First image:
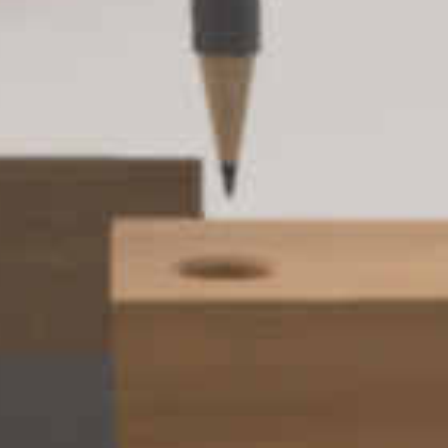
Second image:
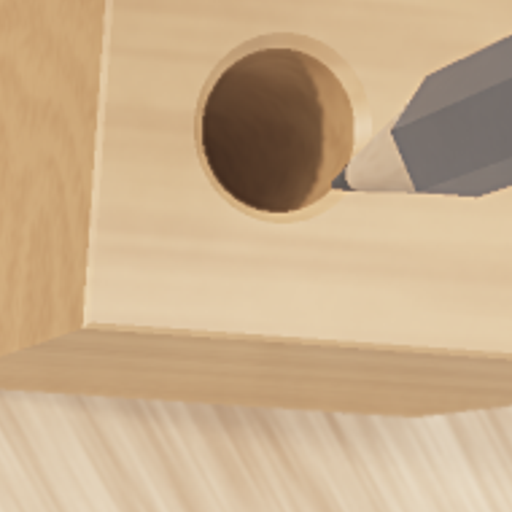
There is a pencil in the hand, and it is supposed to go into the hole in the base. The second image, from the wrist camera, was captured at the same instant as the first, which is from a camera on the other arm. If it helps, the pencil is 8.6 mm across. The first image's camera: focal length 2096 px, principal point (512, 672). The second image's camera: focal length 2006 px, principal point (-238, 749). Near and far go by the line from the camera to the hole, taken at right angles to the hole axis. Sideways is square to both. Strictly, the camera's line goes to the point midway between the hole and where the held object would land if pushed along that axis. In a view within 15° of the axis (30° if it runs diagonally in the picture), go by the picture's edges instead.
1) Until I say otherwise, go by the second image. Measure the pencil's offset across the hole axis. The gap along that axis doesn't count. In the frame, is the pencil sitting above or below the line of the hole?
Below
